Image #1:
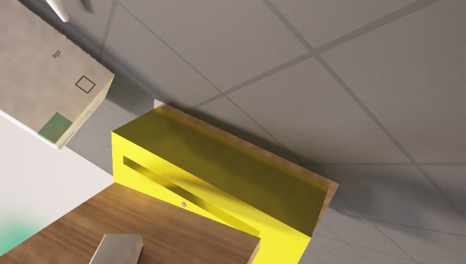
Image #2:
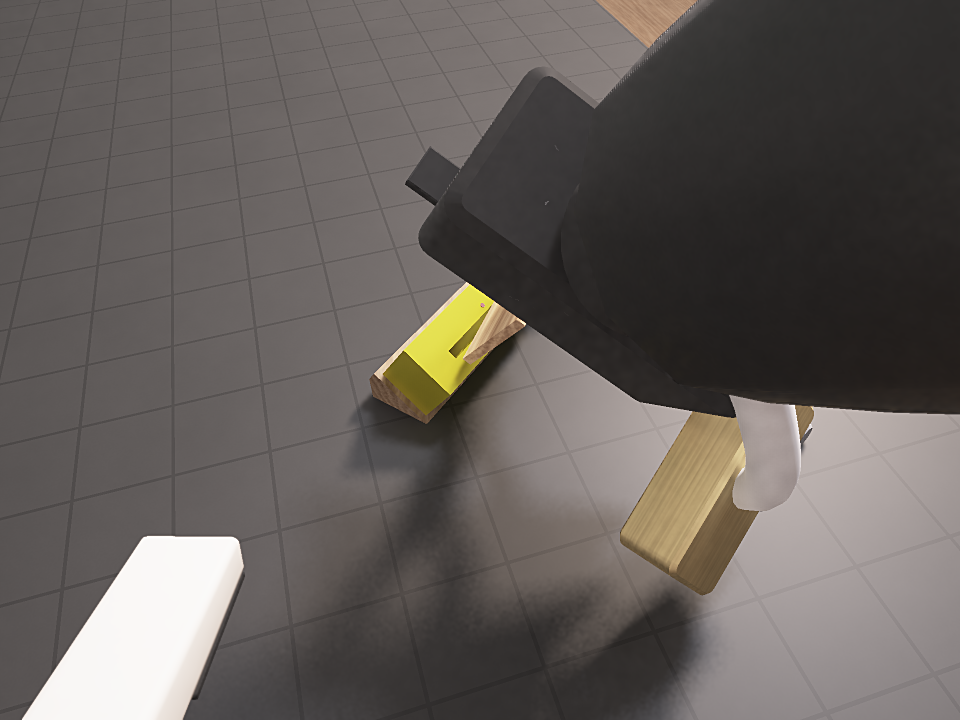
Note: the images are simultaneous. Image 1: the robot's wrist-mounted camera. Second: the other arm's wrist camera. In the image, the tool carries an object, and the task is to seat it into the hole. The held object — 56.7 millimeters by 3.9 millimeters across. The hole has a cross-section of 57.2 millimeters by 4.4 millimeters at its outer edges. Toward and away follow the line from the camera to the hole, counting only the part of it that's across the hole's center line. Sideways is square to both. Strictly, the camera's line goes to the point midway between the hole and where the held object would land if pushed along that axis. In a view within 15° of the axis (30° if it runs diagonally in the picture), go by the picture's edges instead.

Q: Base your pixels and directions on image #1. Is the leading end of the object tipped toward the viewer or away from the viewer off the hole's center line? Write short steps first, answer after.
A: Leading end at [180, 211]
10 mm back along its center line: [160, 230]
If it were straight, that would be at [160, 232]
The difference has a component of 1.0 px toward the viewer
At about 1.77 px/mm, that's 1.0 / 1.77 = 0.6 mm
Its tail end leans asin(0.6 / 10) = 3° that way, so its leading end points away from the viewer
Answer: away

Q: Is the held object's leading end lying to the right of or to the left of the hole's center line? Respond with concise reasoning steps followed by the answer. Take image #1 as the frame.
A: Leading end at [180, 211], hole at [185, 194]
Gap along the axis ≈ 7.0 mm
Pushed straight in, it lands at [192, 198]
Its miss has a component of 7.7 px to the right
Scale that way ≈ 2.88 px/mm
Offset = 7.7 / 2.88 = 2.7 mm
Answer: right

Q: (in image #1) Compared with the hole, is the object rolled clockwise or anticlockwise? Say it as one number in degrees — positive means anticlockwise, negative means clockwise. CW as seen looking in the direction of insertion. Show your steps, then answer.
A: Across its leading end, its midline runs from [116, 186] to [260, 242]
Matched to the hole, that would run from [115, 173] to [257, 256]
So it's rolled about 12° anticlockwise
Answer: 12

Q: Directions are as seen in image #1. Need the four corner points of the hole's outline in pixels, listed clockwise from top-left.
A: [123, 155], [260, 231], [257, 239], [123, 164]

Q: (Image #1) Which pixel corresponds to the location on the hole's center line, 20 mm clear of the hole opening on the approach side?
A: [145, 234]

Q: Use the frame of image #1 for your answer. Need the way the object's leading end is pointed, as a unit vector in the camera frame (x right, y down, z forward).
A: [0.45, -0.36, 0.82]

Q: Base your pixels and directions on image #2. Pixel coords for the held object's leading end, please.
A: [494, 310]

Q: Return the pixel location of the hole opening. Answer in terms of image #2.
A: [490, 313]

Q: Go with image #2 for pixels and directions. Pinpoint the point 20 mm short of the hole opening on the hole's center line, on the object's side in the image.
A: [512, 292]

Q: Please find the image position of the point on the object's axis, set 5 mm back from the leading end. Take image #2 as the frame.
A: [500, 305]

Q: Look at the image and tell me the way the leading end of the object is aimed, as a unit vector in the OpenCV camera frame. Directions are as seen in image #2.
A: [-0.47, 0.33, 0.82]

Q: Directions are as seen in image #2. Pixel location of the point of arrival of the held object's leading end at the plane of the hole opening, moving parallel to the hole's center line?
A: [486, 317]

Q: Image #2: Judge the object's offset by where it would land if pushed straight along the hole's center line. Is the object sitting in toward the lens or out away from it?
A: in

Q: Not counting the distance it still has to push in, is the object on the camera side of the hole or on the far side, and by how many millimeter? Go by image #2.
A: On the camera side, 2.9 mm.
